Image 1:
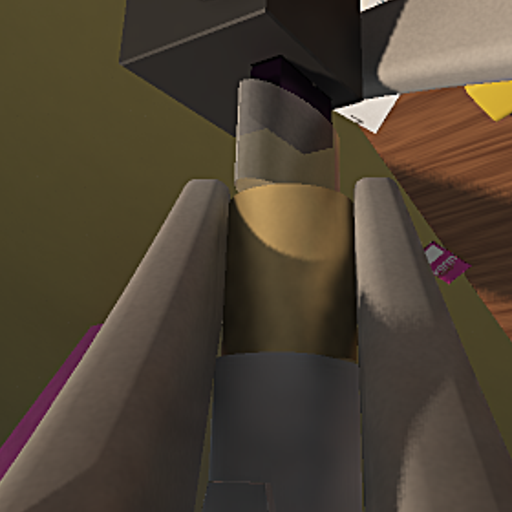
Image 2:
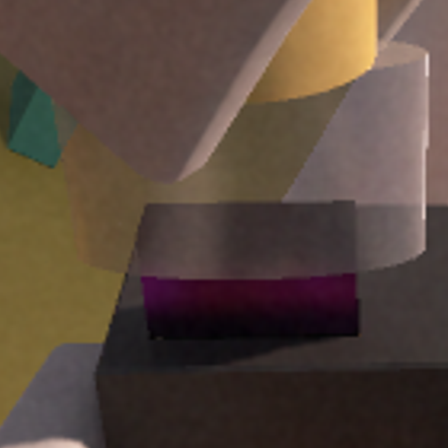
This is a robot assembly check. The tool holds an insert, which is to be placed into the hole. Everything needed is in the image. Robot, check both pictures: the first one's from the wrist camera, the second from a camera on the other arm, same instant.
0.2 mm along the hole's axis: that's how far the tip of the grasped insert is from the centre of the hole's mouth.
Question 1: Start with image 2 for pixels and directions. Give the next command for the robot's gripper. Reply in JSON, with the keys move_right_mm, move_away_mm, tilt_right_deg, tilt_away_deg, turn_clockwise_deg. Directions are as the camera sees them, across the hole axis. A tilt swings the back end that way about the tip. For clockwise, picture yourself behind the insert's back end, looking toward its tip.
{"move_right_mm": 0.1, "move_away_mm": 0.0, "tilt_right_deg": 0, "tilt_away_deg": 0, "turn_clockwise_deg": 0}

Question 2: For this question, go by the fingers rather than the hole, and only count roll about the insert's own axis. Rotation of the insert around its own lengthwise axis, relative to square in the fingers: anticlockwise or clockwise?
Anticlockwise

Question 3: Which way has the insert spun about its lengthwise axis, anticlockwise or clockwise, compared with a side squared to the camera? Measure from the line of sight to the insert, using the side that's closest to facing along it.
Clockwise

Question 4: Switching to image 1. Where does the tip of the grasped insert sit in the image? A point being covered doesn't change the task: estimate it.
(293, 84)

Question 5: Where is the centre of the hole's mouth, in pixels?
(293, 83)

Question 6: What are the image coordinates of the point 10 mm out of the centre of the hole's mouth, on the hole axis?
(292, 134)

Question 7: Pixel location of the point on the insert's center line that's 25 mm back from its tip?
(291, 220)

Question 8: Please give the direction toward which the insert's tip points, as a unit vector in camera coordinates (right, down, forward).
[0.00, -0.93, 0.38]

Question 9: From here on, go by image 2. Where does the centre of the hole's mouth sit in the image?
(257, 319)

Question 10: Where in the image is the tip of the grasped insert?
(255, 317)

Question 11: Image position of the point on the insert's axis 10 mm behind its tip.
(248, 210)

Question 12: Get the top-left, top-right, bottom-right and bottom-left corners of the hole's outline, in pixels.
(158, 302), (359, 299), (360, 336), (148, 340)

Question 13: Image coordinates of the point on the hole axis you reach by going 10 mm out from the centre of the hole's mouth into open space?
(249, 212)

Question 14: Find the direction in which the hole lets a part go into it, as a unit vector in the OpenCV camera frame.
[0.00, 0.83, 0.55]

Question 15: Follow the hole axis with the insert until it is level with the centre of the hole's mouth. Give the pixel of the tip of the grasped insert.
(255, 319)

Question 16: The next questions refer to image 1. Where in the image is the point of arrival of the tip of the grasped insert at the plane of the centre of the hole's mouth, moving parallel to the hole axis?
(293, 83)
